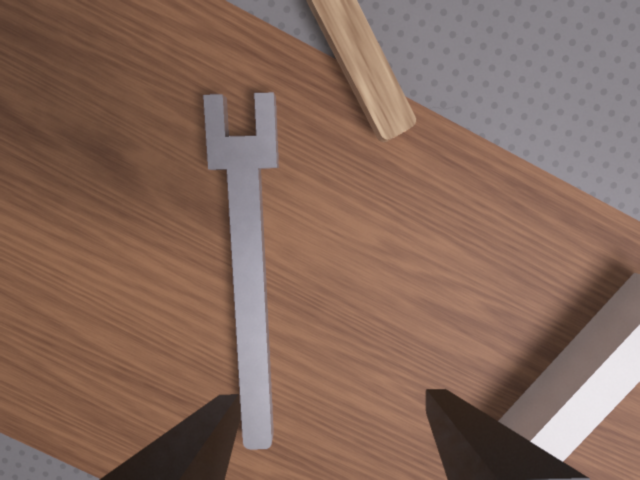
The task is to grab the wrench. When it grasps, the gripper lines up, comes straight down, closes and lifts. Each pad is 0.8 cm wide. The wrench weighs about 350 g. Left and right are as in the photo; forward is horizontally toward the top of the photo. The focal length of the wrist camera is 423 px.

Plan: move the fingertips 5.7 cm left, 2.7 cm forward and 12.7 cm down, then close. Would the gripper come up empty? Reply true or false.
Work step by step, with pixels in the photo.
Open fingertips: (185, 251) and (281, 248)
Their height above the table: 0.5 cm
Way in: clear.
The fingers overlap it by 0.6 cm from their tips.
Width at the pads: 1.7 cm
Once gripped, the pads press on it head-on.
Weight: about 350 g
Center of mass: (249, 263), 0.8 cm horizontally from the middle of where it's gripped
The pads can hold that.
Answer: false
